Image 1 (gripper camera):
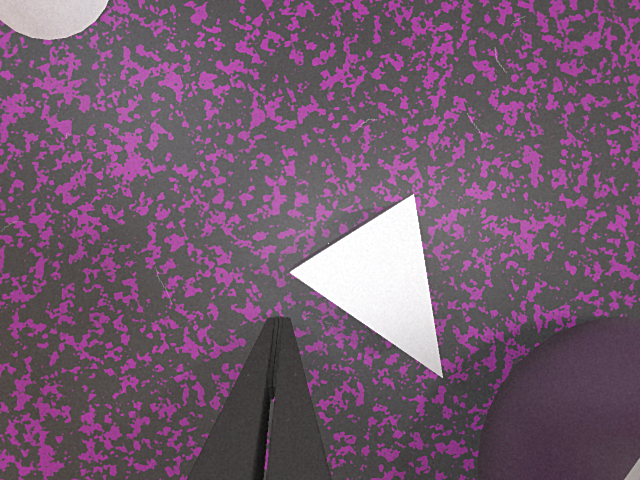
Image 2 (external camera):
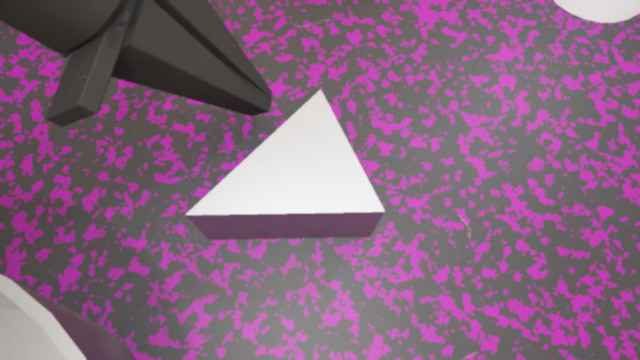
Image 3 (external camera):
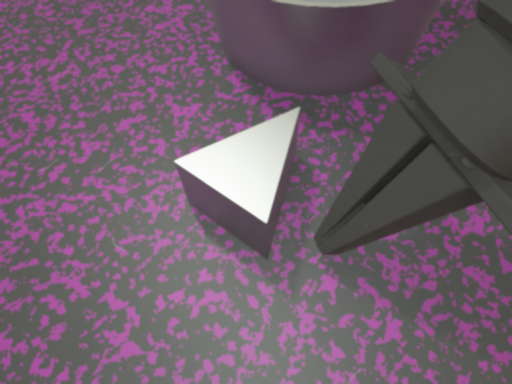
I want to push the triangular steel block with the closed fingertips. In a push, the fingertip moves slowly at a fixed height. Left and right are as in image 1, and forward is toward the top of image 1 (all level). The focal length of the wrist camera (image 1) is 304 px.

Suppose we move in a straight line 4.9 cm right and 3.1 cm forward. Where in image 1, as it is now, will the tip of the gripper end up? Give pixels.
[384, 257]

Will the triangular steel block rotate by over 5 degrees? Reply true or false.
true

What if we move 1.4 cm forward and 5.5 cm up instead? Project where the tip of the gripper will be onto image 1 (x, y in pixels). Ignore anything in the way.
[260, 324]

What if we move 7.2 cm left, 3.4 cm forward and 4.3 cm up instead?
[39, 256]
